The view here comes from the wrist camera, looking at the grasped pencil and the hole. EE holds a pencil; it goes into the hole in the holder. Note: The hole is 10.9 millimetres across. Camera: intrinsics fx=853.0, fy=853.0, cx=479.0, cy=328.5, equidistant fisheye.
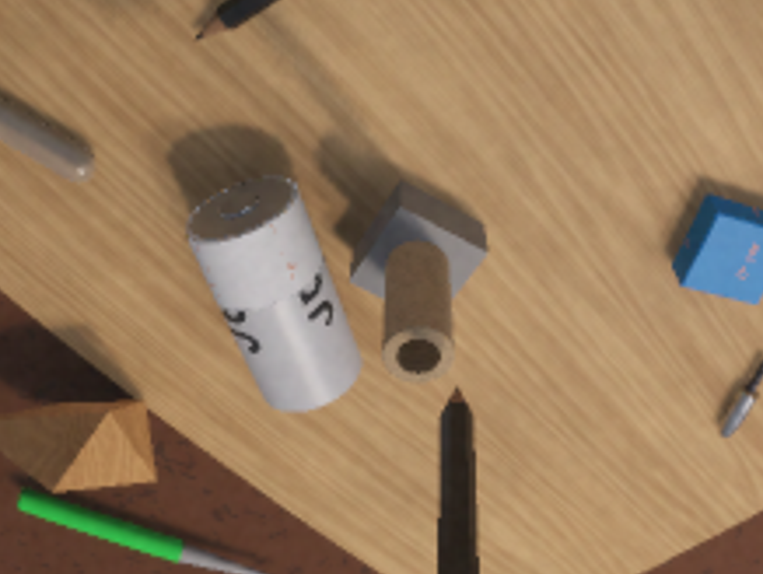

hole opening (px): (418, 356)
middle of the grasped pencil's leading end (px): (456, 387)
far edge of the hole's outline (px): (419, 373)
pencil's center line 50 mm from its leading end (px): (458, 543)
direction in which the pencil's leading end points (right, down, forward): [-0.02, -0.54, 0.84]
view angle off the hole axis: 39°
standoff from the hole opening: 8.9 mm
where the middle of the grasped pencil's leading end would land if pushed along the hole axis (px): (455, 363)
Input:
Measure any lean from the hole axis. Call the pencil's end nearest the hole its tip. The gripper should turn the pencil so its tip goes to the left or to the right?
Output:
So the tip goes to the left.
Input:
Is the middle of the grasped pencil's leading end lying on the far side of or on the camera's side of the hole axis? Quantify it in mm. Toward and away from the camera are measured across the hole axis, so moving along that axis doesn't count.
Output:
far side, 2.7 mm
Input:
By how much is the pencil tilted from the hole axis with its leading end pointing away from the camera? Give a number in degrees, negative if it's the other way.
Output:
5
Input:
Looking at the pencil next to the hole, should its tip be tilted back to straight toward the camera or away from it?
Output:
Its tip should be tilted back toward the camera.
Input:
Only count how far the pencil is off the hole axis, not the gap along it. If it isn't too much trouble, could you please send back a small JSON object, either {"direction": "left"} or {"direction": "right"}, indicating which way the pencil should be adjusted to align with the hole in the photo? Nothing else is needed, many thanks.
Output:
{"direction": "left"}
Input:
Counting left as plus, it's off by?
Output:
-9.0 mm
